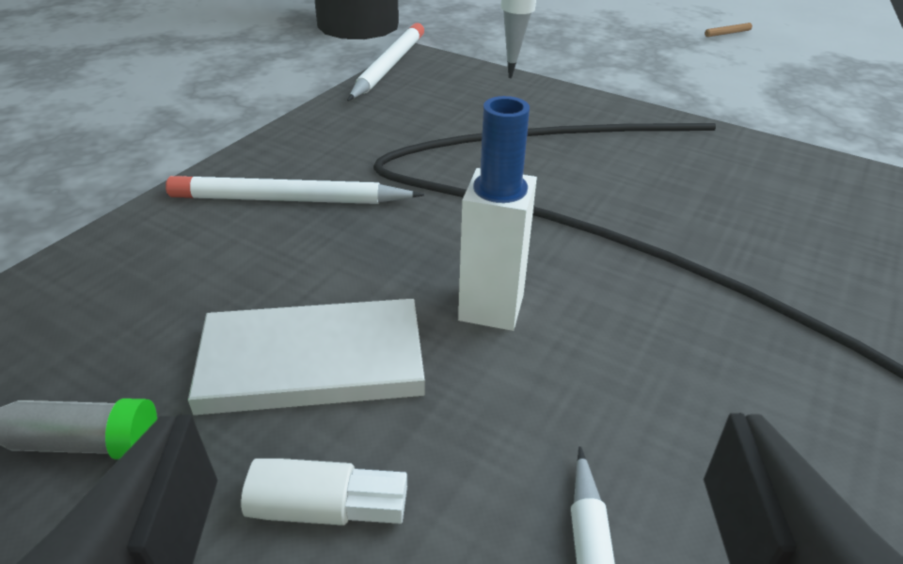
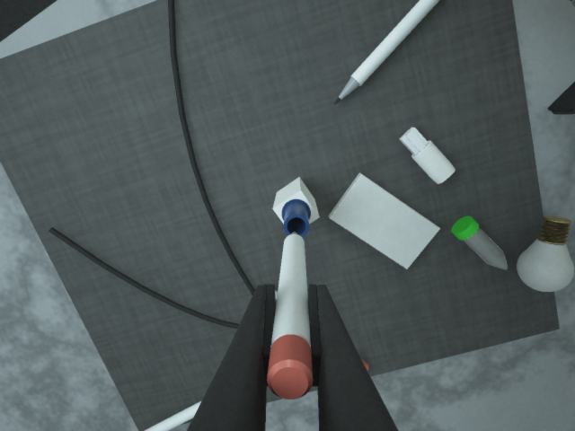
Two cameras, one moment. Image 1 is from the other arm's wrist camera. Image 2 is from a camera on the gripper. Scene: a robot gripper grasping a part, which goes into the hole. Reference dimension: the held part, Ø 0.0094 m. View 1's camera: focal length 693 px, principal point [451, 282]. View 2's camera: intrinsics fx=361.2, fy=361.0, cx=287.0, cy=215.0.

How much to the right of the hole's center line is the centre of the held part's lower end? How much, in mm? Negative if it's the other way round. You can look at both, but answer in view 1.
0.4

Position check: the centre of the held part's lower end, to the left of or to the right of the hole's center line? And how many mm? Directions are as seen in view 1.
0.4 mm right

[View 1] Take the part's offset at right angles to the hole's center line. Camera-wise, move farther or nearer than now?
Nearer

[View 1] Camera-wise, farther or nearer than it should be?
Farther

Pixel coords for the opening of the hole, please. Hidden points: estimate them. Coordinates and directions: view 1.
[506, 106]

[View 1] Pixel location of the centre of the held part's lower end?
[510, 77]

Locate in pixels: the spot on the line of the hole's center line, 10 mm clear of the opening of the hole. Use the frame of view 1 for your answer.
[509, 73]

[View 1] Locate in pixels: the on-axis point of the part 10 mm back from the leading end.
[513, 44]

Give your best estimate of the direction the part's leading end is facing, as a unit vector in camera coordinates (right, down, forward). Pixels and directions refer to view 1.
[-0.05, 0.75, 0.66]

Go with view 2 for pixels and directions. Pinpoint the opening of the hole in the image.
[296, 226]

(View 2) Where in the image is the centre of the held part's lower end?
[294, 232]

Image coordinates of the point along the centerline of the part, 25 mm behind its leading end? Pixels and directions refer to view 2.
[294, 247]

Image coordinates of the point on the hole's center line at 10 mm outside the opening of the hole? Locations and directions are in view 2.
[296, 232]

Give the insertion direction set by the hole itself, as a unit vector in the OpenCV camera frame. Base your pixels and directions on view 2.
[0.02, -0.26, 0.97]

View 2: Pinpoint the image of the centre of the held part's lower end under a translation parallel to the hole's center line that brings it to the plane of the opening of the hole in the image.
[294, 227]

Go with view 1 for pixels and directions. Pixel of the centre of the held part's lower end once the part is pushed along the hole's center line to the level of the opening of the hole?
[508, 104]

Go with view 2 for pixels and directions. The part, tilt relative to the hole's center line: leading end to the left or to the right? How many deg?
1° right
